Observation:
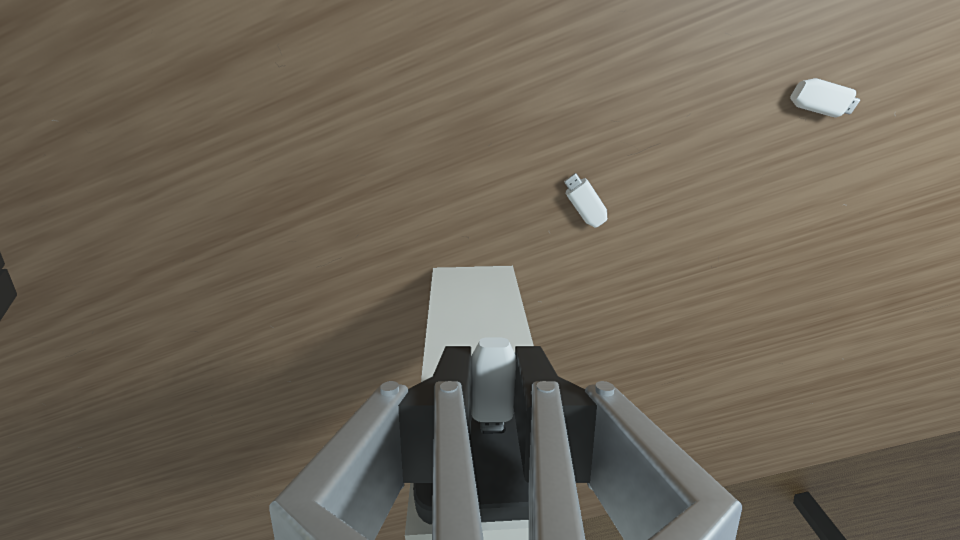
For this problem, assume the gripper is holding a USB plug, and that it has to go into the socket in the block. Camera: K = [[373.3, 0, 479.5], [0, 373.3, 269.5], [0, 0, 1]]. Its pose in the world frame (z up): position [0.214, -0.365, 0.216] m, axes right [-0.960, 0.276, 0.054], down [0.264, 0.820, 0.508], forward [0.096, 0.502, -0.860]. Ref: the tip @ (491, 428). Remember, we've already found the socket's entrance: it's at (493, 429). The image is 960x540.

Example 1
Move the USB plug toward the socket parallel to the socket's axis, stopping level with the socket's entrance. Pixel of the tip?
(491, 428)
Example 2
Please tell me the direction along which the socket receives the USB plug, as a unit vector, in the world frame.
[0.28, 0.96, 0.00]
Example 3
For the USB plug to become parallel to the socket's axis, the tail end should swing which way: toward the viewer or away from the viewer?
Toward
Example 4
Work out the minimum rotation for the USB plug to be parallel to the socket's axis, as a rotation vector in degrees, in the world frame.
[-6, 2, 1]
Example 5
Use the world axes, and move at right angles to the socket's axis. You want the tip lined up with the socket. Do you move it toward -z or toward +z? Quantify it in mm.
0.4 mm +z
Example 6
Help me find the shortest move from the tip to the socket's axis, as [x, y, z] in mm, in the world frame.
[-0.5, 0.1, 0.4]
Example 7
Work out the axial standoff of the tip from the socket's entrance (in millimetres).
0.3
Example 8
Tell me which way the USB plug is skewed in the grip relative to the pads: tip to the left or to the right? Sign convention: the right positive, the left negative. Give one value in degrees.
0
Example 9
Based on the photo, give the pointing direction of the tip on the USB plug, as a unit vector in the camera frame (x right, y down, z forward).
[-0.01, 0.91, 0.42]
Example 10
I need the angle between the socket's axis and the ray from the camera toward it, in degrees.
36
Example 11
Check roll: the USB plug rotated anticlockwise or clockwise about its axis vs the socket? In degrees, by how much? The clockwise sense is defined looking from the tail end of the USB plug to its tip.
3 degrees clockwise
